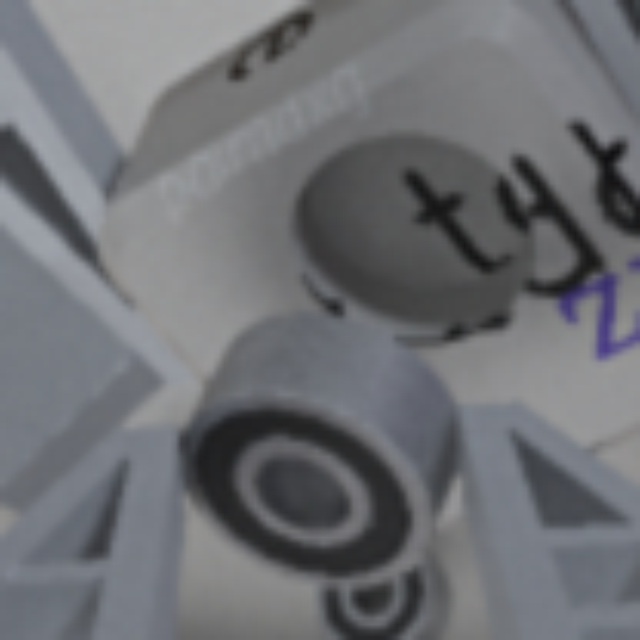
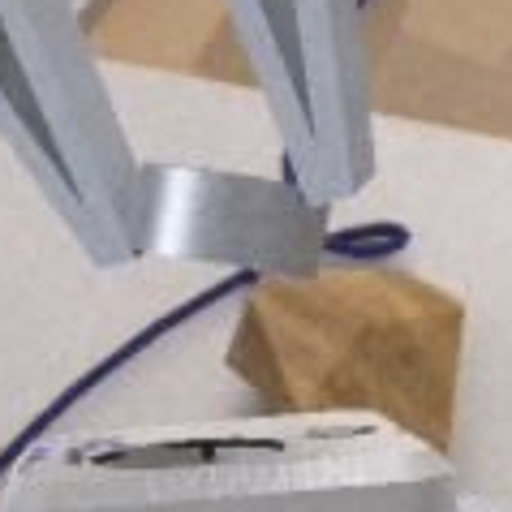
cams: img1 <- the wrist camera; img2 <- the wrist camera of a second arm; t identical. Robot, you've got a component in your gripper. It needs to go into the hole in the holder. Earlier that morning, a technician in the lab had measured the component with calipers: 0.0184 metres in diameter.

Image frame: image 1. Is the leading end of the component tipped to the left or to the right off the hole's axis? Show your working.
Leading end at (340, 413)
10 mm back along its center line: (292, 514)
If it were straight, that would be at (320, 502)
The difference has a component of 25.2 px to the left
At about 14.95 px/mm, that's 25.2 / 14.95 = 1.7 mm
Its back end leans asin(1.7 / 10) = 10° that way, so its leading end points to the right
Answer: Right
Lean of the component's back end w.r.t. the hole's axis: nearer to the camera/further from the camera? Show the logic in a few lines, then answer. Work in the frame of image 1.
If it were straight, the component would be seen about 37° from end-on
It's seen about 48° from end-on
Its back end leans 48 - 37 = 11° further from the camera, so its leading end points nearer to the camera
Answer: Further
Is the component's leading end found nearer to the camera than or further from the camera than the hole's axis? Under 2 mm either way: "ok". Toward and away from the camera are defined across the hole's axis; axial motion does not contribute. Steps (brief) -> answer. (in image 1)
Image 1: leading end at (340, 413), hole at (411, 242)
Image 2: leading end at (221, 264), hole at (188, 452)
Let g be the gap along the axis, d the offset away from image 1's camera, and s the offset to the right in image 1
s ≈ -2.5 mm
In image 1 it looks 12.7 mm out along the axis: 0.53 g + 0.84 d + 0.01 s = 12.7
In image 2 it looks 17.5 mm out along the axis: 0.99 g + 0.1 d + 0.09 s = 17.5
Solving: g = 17.5 mm, d = 4.1 mm
Answer: Further
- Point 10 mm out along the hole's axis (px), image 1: (396, 315)
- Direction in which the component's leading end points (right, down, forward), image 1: [0.31, -0.59, 0.74]
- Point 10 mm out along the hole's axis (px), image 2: (180, 347)
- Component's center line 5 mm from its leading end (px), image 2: (230, 211)
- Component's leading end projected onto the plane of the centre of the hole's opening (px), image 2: (235, 447)
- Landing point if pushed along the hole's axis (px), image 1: (370, 278)
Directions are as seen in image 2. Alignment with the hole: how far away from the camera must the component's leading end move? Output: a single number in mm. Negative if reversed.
-1.2
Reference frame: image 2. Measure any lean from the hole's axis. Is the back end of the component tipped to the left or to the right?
right
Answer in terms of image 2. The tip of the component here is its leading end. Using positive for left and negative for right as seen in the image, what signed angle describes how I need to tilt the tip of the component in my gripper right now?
-14°
